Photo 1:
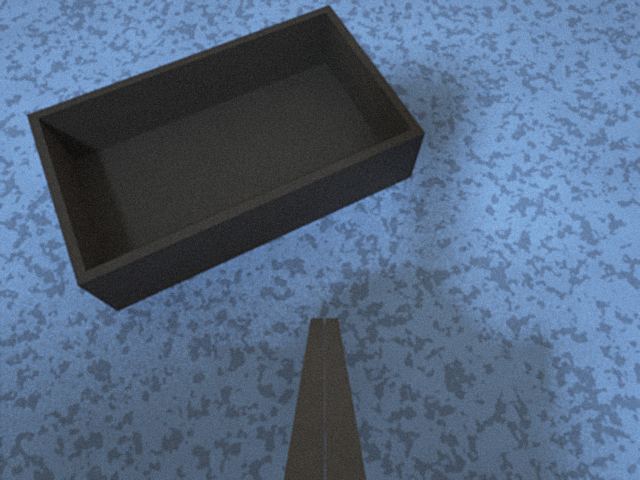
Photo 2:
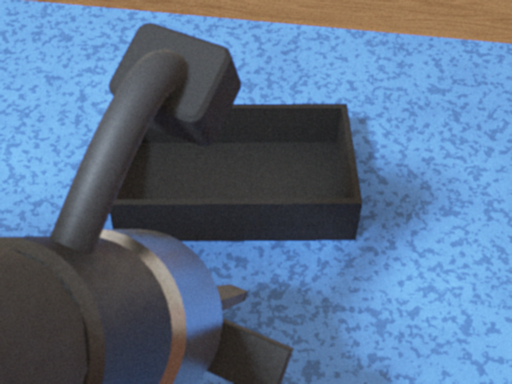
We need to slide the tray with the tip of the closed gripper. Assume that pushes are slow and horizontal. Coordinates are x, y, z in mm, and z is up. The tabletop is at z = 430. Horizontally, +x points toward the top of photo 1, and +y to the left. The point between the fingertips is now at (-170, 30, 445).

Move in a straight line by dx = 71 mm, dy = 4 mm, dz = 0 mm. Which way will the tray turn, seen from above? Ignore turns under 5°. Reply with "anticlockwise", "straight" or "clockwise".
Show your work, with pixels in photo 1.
The push goes from (324, 323) to (314, 166).
In photo 1, it goes mostly up.
The center of mass is at (232, 154). Projected to the push's height, it's at (231, 150).
The push's line passes right of the center of mass.
Pushing up, right of the center of mass, turns it counterclockwise.
Answer: anticlockwise
